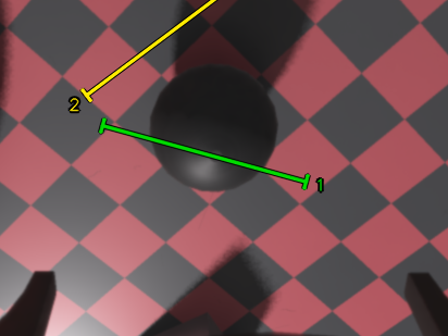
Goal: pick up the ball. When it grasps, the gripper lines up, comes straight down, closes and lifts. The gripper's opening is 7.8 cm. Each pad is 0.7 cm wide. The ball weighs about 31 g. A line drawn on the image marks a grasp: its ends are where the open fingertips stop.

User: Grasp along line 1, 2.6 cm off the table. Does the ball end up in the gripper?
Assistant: Yes.
